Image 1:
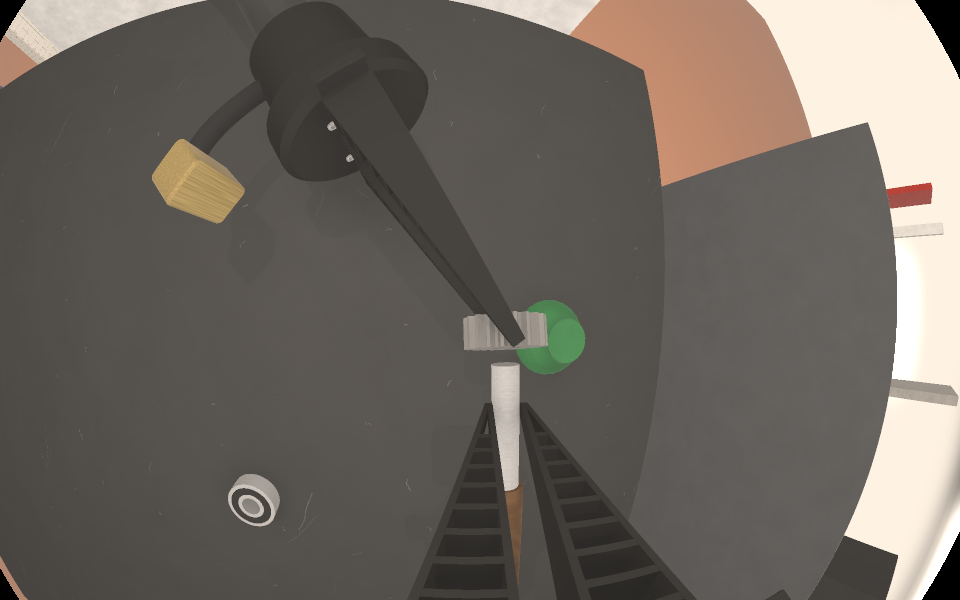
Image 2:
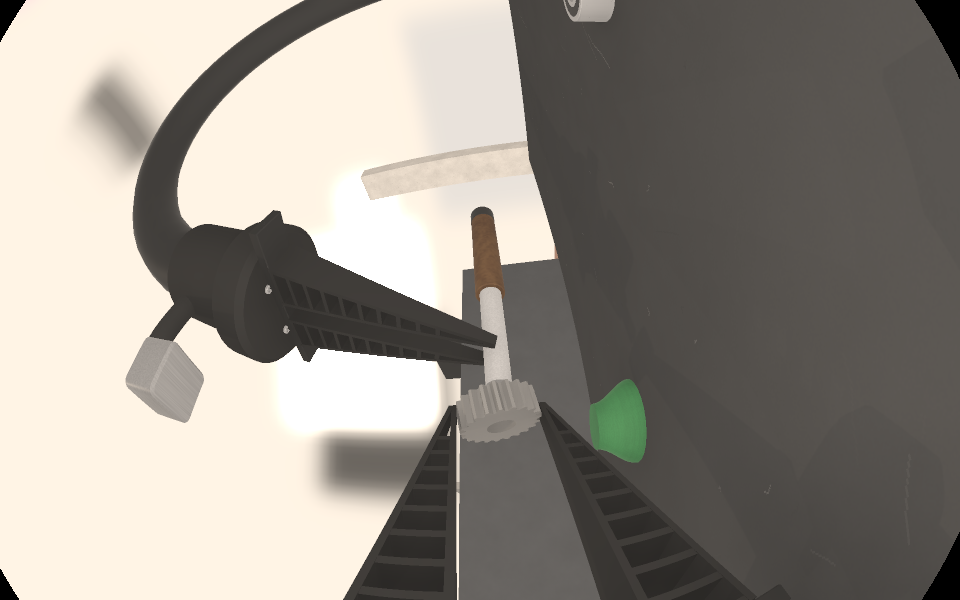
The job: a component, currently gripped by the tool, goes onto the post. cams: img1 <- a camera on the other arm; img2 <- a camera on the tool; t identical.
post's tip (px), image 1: (505, 364)
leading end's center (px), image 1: (505, 348)
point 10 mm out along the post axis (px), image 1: (504, 342)
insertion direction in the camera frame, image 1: [0.02, 1.00, -0.02]
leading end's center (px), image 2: (494, 400)
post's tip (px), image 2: (498, 386)
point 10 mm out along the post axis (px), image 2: (500, 405)
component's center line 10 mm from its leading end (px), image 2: (499, 420)
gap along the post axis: 7.5 mm
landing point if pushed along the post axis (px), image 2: (493, 386)
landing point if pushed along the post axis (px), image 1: (506, 365)

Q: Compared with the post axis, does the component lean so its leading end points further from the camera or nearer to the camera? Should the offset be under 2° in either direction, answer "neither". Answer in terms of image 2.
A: neither

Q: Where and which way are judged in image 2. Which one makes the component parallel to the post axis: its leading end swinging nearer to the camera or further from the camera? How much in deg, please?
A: 1° further

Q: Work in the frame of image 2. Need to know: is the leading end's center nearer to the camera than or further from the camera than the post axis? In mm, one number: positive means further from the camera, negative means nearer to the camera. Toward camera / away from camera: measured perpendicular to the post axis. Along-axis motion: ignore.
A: -0.4

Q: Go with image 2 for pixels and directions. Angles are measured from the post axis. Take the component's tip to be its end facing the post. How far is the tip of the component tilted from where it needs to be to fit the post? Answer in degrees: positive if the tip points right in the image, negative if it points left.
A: -9°

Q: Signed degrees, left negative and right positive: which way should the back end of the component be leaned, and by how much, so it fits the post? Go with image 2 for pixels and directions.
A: -9°

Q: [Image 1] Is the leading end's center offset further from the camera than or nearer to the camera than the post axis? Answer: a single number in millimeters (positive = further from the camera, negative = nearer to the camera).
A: -2.4

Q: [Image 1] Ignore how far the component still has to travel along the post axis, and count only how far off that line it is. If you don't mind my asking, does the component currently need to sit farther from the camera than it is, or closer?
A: farther
